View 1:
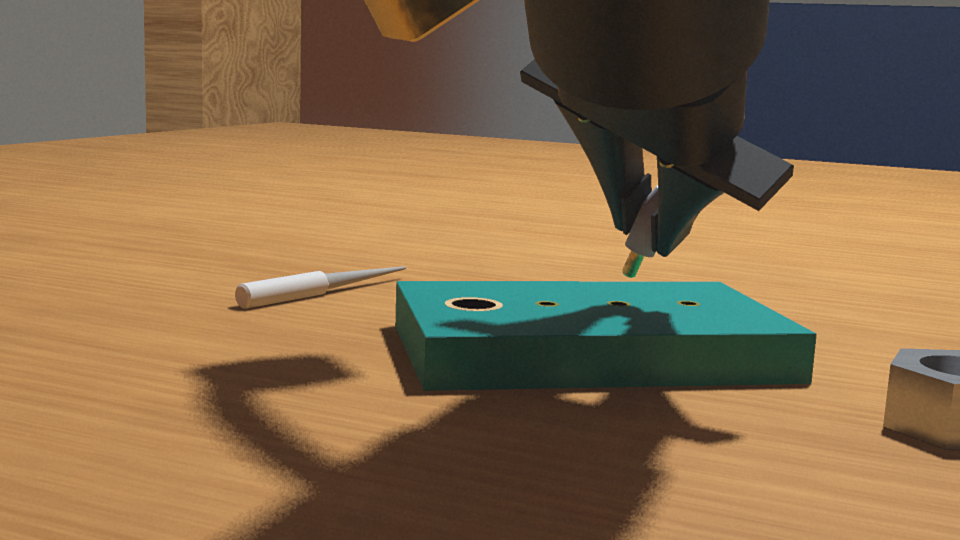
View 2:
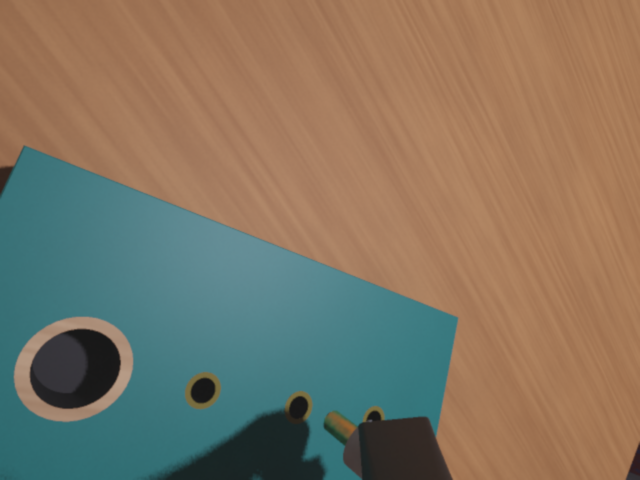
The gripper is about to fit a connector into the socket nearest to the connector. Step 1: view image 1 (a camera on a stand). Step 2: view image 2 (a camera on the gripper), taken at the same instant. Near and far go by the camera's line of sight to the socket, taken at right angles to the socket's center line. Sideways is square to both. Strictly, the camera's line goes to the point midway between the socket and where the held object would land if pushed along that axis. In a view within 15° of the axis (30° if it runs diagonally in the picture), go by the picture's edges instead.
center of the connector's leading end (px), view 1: (627, 275)
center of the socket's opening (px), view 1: (618, 303)
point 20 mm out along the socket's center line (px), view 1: (622, 251)
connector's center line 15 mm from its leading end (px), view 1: (643, 240)
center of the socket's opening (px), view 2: (298, 407)
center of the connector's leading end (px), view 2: (329, 418)
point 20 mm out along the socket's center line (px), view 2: (340, 429)
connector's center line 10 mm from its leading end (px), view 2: (357, 441)
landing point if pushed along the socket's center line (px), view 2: (307, 407)
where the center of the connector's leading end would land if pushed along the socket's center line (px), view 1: (625, 303)

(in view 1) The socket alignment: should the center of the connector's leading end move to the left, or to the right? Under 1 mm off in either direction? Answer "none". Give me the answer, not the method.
left

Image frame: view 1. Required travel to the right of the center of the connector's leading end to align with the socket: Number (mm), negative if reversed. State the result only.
-2.6

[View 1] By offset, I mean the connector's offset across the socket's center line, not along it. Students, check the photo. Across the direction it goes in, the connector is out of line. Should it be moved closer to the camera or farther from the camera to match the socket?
Closer

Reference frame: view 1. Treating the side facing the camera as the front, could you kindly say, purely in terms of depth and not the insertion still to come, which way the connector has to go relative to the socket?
Toward the front

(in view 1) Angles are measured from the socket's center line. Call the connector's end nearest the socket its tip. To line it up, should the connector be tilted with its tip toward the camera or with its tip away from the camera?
Tilt it 8° with its tip toward the camera.

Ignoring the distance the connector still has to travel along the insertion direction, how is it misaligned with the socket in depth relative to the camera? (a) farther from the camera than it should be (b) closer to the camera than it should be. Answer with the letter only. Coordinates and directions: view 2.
a

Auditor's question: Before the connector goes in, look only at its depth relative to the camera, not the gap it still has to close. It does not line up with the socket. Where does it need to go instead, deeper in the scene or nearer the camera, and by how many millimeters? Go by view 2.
Nearer the camera, 2.7 mm

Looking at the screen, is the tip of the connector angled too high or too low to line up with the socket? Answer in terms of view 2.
Too high
